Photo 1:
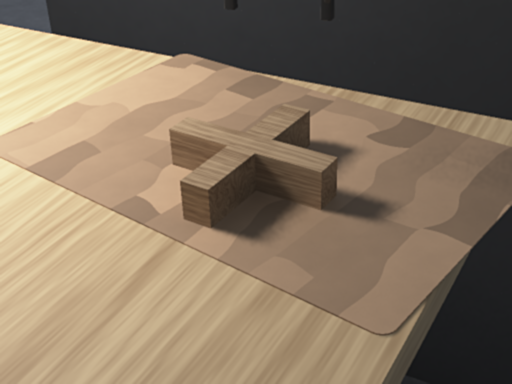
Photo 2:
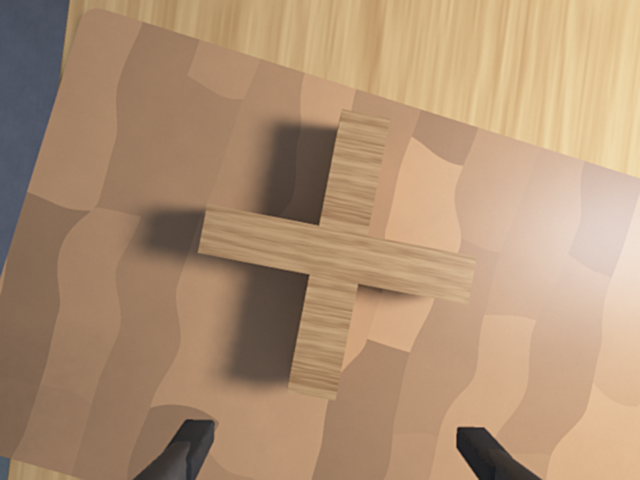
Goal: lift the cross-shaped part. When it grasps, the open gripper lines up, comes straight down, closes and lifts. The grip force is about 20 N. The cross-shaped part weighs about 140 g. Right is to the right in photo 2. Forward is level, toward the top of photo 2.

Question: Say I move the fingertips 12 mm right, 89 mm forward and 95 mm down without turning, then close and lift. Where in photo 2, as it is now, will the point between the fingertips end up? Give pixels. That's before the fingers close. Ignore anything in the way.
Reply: [347, 181]

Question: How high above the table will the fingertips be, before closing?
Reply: 29 mm

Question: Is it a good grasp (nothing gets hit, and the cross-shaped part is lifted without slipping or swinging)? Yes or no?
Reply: Yes
